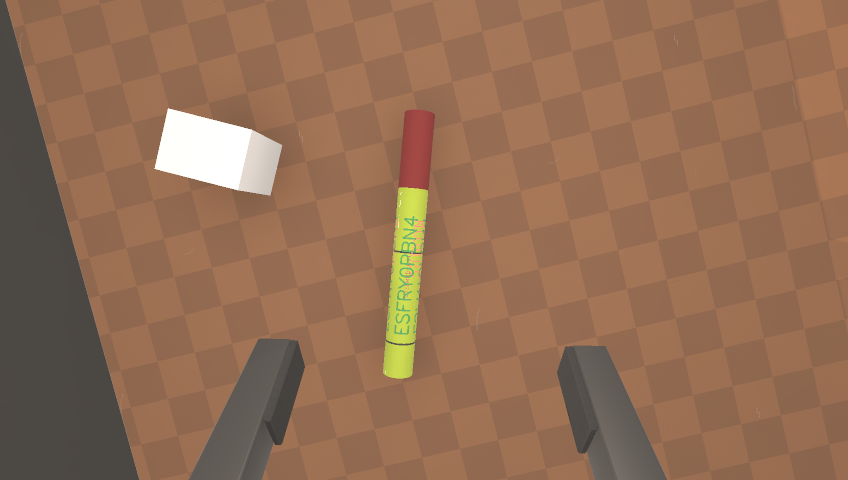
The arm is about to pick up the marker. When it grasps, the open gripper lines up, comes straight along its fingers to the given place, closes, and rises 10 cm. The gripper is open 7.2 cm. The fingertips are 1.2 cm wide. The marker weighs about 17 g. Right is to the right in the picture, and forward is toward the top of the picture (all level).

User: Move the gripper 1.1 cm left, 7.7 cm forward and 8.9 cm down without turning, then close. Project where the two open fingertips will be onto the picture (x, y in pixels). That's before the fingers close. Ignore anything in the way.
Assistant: (335, 139) and (483, 141)

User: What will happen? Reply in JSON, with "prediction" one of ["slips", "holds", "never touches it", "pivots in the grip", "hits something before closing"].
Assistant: {"prediction": "never touches it"}

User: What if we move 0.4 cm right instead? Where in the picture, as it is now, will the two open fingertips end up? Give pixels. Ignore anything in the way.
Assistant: (316, 353) and (575, 358)

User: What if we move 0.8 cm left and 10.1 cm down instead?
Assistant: (346, 292) and (484, 295)

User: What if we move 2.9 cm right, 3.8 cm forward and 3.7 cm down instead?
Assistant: (412, 217) and (613, 221)

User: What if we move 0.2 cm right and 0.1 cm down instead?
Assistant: (309, 351) and (564, 357)

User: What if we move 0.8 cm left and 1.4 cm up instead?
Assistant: (251, 371) and (545, 377)

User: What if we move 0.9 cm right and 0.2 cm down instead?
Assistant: (336, 350) and (590, 356)

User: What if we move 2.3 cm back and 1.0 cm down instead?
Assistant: (312, 418) and (549, 424)
